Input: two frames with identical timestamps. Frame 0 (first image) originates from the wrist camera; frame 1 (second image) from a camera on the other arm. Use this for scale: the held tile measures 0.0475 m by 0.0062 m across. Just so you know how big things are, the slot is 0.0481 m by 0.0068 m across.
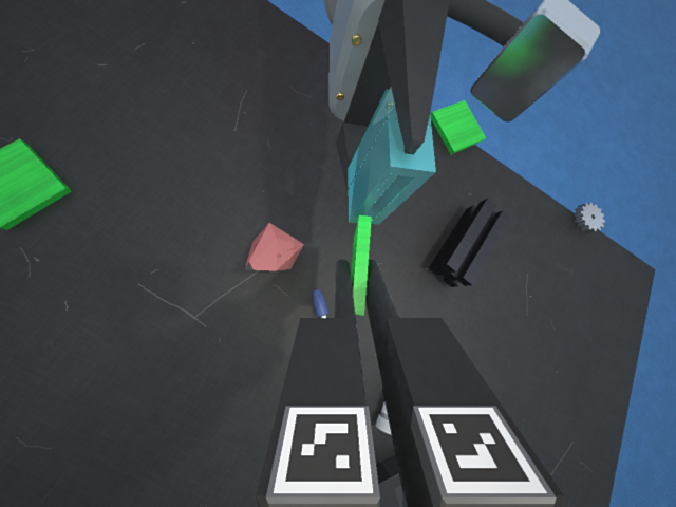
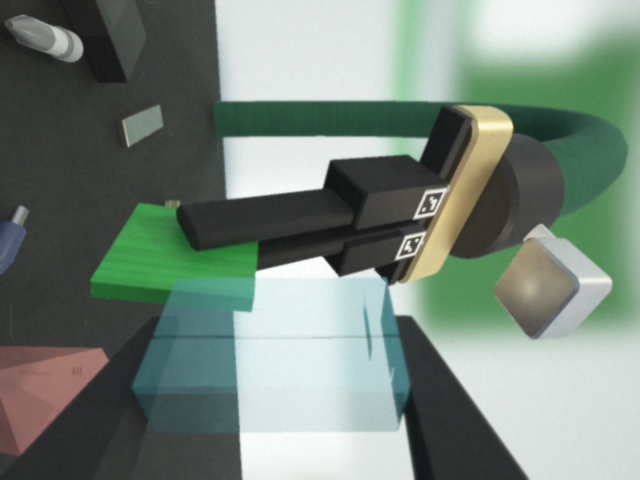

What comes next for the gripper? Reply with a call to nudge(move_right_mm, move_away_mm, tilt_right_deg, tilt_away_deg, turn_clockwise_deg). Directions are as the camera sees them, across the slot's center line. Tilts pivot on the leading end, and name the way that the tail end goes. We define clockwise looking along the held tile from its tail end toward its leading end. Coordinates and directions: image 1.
nudge(12.1, -31.0, 6, -3, 13)

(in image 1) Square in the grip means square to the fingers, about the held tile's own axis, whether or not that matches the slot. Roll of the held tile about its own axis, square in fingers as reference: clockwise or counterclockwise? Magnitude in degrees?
0 degrees
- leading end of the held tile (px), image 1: (361, 228)
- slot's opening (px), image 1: (383, 202)
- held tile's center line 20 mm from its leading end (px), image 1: (358, 261)
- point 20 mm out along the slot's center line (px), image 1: (385, 242)
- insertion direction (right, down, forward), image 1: [0.00, -0.97, 0.24]
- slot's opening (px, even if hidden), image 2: (283, 300)
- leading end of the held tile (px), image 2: (175, 297)
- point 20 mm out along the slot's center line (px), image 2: (287, 258)
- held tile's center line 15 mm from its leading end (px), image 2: (184, 268)
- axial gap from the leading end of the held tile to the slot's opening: 2 mm
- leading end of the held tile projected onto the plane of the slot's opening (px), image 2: (173, 302)
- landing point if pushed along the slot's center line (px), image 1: (361, 225)

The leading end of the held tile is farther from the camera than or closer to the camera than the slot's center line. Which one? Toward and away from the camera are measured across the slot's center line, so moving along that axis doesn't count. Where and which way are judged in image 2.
farther

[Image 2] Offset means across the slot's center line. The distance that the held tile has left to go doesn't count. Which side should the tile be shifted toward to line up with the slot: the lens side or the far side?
the lens side
